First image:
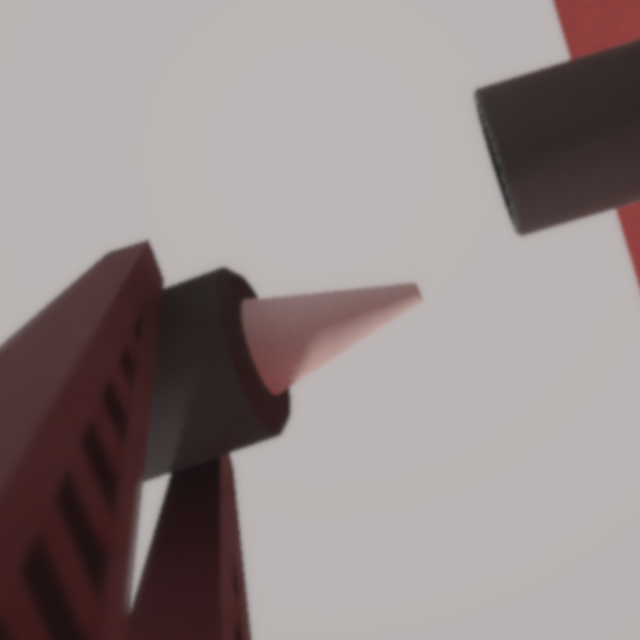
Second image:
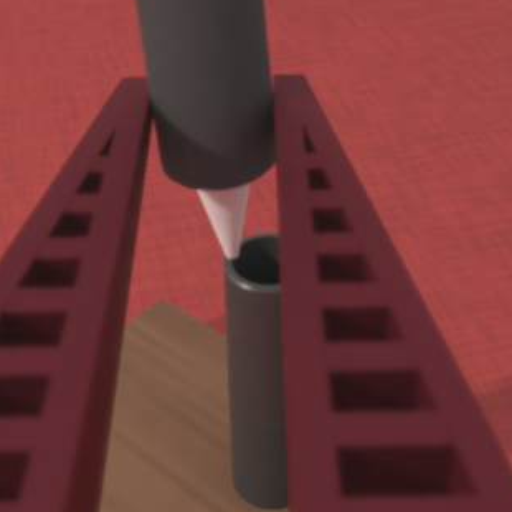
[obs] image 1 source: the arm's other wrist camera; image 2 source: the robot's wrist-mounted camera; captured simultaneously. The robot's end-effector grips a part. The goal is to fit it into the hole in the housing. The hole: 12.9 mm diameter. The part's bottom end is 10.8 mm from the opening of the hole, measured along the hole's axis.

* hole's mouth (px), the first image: (494, 163)
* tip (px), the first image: (418, 291)
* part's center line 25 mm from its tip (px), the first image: (176, 377)
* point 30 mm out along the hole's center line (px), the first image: (213, 248)
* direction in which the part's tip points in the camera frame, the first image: [0.93, -0.34, -0.14]
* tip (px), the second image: (232, 254)
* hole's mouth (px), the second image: (270, 260)
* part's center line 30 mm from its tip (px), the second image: (209, 76)
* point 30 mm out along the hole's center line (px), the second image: (268, 103)
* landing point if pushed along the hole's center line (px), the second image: (234, 310)
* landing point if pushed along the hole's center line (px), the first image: (529, 259)
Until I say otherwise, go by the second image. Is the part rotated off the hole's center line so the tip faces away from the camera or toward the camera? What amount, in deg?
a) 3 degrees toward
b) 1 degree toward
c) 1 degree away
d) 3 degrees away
a
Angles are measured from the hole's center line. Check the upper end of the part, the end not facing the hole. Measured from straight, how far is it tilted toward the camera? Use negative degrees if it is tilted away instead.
-3°
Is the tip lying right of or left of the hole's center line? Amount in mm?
left, 6.0 mm
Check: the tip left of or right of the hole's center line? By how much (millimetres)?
left, 6.0 mm
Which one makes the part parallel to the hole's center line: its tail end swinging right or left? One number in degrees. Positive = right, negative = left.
4
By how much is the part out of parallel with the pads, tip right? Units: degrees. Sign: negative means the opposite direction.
4
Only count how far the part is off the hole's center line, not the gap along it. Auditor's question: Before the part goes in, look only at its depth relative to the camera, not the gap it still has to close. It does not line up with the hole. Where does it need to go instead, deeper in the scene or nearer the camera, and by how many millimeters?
Deeper in the scene, 12.2 mm
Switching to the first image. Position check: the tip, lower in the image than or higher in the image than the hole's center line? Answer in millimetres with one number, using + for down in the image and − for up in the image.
9.8
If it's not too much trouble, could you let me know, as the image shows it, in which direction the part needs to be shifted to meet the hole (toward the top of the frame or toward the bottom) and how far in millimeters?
Toward the top of the frame, 9.8 mm
